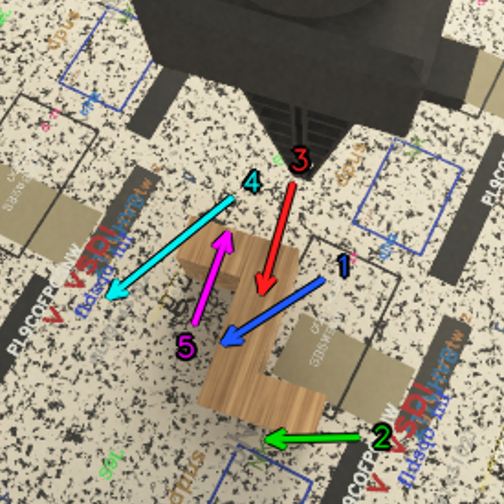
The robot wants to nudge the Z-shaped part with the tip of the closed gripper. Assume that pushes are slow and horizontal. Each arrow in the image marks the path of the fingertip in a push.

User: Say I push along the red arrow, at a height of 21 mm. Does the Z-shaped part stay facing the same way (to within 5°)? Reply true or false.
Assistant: true

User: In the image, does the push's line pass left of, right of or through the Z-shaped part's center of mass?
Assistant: Through it

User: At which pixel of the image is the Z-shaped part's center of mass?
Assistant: [251, 331]

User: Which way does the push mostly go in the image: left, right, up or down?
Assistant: down

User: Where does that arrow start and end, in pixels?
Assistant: From [292, 184] to [262, 291]
